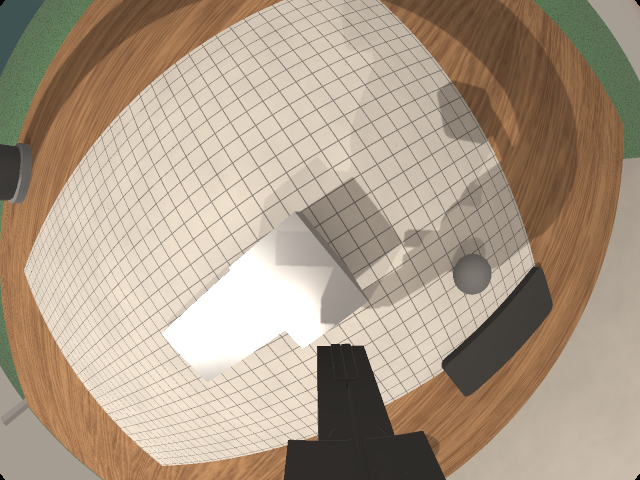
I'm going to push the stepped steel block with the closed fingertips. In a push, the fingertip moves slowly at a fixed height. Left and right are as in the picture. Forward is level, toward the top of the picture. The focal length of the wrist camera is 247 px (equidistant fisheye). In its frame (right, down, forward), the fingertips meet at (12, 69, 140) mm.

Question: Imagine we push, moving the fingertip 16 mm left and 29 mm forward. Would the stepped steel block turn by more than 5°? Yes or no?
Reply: Yes
